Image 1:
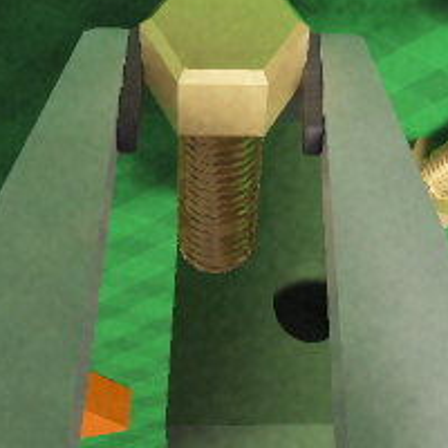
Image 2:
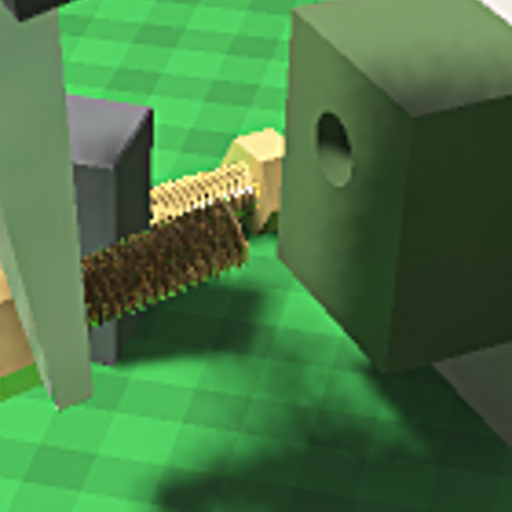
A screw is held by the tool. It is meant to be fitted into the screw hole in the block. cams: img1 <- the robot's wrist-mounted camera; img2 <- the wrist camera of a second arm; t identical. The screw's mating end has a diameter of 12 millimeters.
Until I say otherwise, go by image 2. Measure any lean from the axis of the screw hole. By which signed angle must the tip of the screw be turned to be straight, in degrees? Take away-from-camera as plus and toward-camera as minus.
+7°

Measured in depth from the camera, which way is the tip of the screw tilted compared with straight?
Toward the camera

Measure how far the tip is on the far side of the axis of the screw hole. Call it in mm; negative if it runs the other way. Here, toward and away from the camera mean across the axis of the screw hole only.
-13.5

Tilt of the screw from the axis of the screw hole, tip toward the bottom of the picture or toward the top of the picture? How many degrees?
Up, 9 deg

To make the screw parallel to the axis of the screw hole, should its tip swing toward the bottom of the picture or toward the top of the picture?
Down
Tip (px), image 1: [216, 238]
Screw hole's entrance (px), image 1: [311, 301]
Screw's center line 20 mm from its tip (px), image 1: [220, 154]
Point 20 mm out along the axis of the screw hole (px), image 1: [320, 255]
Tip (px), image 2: [233, 231]
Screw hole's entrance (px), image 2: [333, 149]
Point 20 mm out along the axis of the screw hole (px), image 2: [228, 174]
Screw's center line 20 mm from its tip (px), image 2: [122, 278]
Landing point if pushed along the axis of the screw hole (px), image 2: [380, 195]
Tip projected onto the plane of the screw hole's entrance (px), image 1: [215, 302]

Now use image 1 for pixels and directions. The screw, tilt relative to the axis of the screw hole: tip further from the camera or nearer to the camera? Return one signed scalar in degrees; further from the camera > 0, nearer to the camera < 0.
-11

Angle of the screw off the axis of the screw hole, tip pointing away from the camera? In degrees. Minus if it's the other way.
-11
